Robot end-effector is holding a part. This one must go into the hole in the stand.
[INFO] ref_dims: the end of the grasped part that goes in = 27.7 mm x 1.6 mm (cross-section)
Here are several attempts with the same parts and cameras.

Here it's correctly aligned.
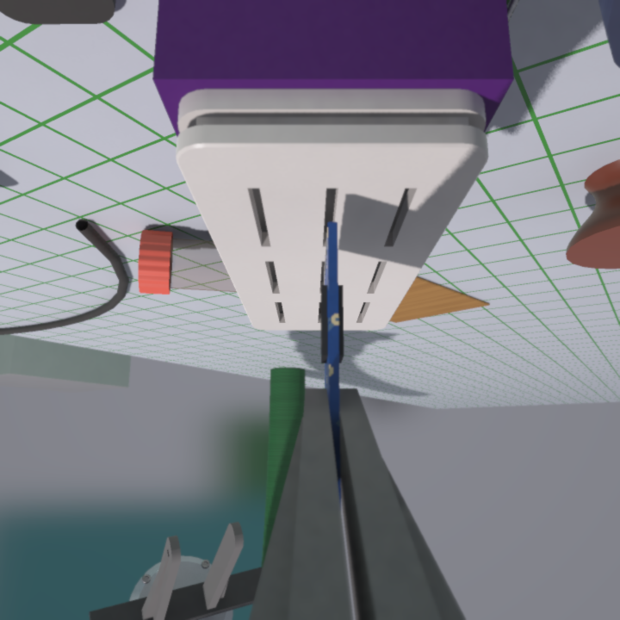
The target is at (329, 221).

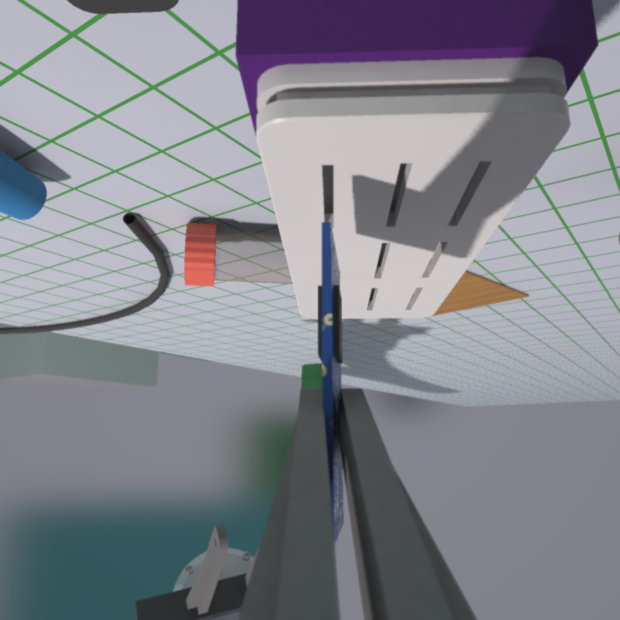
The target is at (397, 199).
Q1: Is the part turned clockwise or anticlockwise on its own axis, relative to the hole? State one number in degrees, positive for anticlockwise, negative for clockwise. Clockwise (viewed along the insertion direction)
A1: 4
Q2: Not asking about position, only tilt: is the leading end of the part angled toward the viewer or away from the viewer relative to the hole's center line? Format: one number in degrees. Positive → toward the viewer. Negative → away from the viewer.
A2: 0
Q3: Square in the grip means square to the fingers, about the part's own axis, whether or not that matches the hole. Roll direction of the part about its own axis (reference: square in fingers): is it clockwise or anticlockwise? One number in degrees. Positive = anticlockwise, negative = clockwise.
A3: 6
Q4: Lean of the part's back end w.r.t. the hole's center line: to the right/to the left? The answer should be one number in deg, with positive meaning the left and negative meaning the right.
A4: 0
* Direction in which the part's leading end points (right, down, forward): [0.00, -0.97, 0.24]

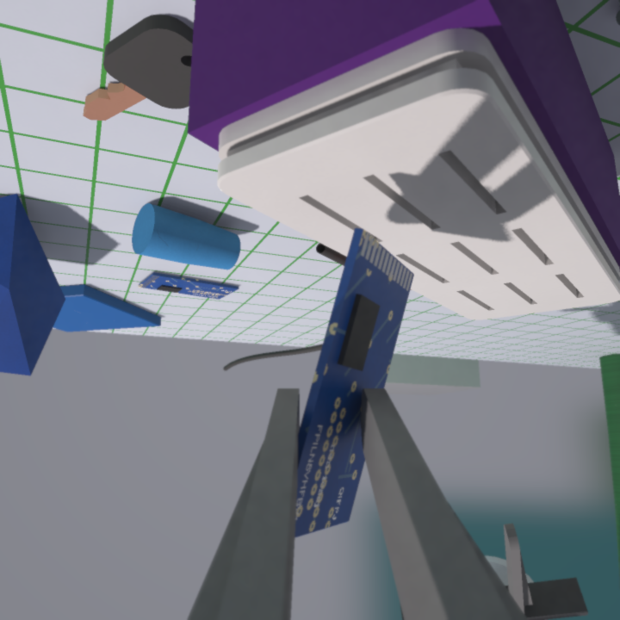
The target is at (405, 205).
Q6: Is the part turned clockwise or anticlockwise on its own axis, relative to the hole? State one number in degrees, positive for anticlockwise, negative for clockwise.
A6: -9
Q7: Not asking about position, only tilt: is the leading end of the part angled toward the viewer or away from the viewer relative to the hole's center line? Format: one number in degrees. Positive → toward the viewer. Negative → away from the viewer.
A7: 6
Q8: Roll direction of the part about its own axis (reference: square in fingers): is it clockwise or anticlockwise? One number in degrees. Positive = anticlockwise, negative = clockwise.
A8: 28
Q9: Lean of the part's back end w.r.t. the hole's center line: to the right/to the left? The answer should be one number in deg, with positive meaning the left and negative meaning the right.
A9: 17
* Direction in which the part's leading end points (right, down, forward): [0.27, -0.96, 0.09]
